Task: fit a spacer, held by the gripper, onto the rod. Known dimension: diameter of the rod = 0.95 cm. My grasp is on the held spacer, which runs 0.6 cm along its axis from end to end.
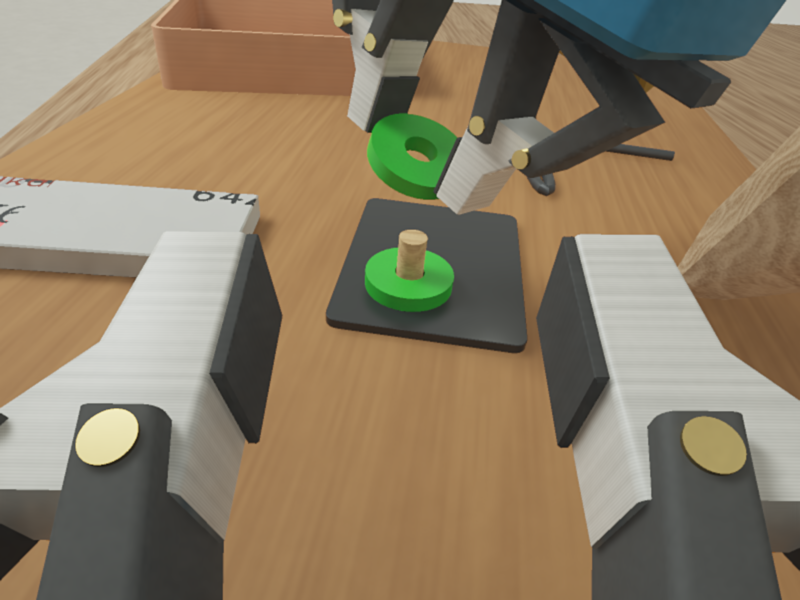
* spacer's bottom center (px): (415, 162)
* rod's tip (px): (413, 237)
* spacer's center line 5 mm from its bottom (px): (420, 150)
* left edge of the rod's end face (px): (399, 235)
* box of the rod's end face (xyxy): [399, 229, 427, 244]
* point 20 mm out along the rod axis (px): (419, 182)

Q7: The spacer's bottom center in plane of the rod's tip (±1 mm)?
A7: no
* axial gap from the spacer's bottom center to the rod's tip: 25.4 mm
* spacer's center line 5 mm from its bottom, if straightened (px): (416, 147)
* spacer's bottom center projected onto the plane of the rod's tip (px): (408, 232)

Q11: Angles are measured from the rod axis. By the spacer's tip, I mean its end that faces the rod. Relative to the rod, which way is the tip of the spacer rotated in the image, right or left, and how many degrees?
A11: Left, 13.8 degrees

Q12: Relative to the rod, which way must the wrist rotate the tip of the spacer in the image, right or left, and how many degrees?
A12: Right, 13.8 degrees

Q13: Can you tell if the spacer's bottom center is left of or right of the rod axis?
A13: left

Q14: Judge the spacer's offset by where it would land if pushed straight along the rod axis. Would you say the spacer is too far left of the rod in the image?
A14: Yes

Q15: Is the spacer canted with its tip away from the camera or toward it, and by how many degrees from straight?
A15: Tip away from the camera, 17.1°

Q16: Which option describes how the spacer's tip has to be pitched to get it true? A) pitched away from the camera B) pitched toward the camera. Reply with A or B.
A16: B

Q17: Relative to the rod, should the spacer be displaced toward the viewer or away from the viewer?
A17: Toward the viewer
